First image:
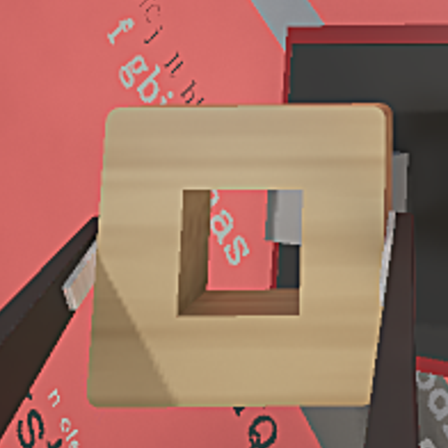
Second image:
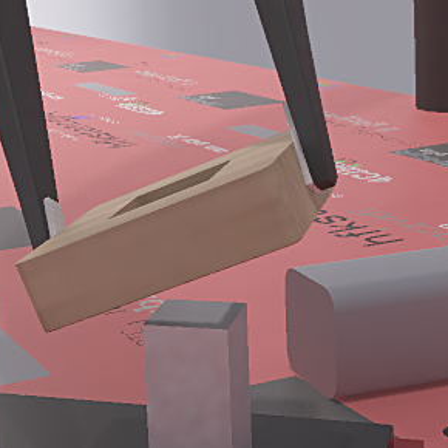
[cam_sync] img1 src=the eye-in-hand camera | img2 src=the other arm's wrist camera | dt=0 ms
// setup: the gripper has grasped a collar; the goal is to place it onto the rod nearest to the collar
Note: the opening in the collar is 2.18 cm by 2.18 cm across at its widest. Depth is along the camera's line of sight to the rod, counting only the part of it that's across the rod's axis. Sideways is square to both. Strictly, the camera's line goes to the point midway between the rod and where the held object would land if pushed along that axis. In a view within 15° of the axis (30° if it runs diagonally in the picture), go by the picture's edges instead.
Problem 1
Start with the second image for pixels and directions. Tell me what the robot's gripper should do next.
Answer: Swing the collar's tail end 21 degrees right and 6 degrees toward the camera, pivoting on its leading end. Move the collar 3 mm toward the camera. Then guide it straight on.
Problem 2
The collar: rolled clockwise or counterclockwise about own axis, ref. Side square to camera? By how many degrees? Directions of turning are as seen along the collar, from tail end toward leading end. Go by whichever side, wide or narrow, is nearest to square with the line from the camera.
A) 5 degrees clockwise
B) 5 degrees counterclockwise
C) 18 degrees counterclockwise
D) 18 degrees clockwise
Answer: D
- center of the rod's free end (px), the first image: (297, 205)
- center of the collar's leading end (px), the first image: (263, 233)
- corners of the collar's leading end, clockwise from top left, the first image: (143, 104), (392, 103), (390, 368), (126, 371)
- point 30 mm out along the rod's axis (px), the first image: (195, 234)
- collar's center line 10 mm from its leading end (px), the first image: (247, 246)
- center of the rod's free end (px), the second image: (195, 313)
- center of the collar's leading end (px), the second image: (198, 254)
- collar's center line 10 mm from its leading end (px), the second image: (178, 207)
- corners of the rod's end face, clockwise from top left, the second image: (166, 298), (246, 302), (227, 329), (142, 324)
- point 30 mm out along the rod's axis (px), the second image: (188, 162)
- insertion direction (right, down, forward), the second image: [0.06, 0.98, 0.19]
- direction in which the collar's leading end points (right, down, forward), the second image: [0.40, 0.92, 0.03]
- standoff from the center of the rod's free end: 11 mm
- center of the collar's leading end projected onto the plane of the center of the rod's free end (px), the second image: (201, 307)
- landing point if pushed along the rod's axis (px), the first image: (296, 222)
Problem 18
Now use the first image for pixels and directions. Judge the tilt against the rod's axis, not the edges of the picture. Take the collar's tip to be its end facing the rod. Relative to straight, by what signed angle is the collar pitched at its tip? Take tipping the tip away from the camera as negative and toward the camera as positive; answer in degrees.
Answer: -20°
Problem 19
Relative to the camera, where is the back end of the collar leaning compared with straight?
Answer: Toward the camera
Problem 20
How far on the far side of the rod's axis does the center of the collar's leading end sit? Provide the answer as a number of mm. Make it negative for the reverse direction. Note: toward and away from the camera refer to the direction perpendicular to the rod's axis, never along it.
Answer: 1
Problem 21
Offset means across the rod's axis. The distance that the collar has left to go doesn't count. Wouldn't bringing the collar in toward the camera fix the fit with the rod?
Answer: Yes
